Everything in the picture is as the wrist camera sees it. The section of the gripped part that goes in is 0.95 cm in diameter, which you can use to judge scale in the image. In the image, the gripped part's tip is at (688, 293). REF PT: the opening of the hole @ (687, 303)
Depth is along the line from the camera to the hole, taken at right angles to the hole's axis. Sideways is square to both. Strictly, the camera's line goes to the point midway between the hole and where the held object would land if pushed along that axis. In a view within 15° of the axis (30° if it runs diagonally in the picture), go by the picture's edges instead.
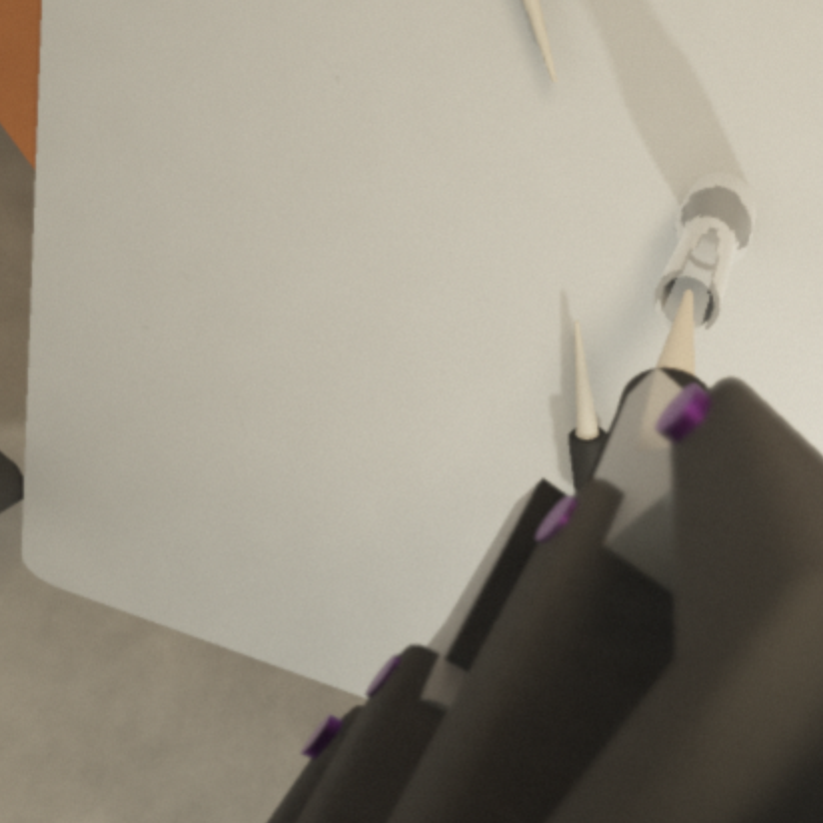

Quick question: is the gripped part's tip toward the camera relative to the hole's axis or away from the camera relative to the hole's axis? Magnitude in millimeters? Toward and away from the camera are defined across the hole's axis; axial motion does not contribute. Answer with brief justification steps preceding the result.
Tip at (688, 293), hole at (687, 303)
Gap along the axis ≈ 1.7 mm
Pushed straight in, it lands at (689, 291)
Its miss has a component of 11.7 px toward the camera
Scale that way ≈ 3.97 px/mm
Offset = 11.7 / 3.97 = 2.9 mm
Answer: Toward, 2.9 mm

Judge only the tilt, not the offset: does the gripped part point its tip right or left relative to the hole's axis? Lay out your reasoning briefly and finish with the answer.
Tip at (688, 293)
30 mm back along its center line: (678, 350)
If it were straight, that would be at (669, 343)
The difference has a component of 11.1 px right
At about 5.12 px/mm, that's 11.1 / 5.12 = 2.2 mm
Its rear end leans asin(2.2 / 30) = 4° that way, so its tip points left
Answer: Left
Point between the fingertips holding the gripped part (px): (645, 490)
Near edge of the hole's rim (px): (696, 278)
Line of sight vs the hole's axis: 21°
